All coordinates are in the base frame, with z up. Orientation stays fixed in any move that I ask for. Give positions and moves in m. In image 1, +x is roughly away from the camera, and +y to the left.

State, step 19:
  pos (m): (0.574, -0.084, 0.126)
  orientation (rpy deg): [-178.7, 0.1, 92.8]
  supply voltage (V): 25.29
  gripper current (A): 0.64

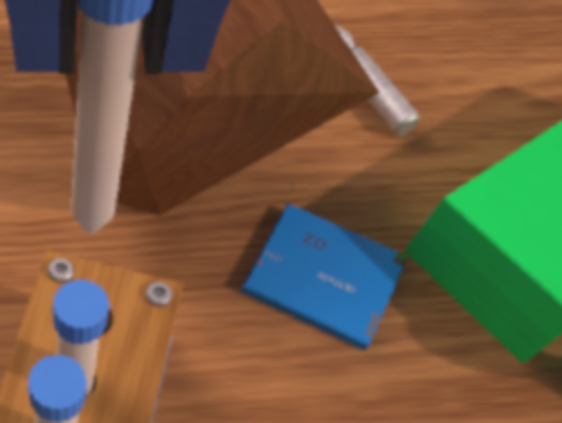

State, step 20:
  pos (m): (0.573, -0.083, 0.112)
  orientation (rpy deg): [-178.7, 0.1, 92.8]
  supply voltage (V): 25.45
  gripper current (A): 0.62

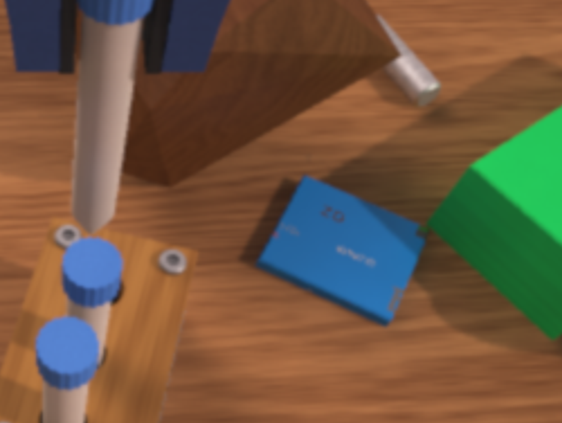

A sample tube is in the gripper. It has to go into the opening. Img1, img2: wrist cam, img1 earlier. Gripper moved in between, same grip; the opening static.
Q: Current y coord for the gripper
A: -0.083
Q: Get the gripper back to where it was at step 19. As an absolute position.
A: (0.574, -0.084, 0.126)
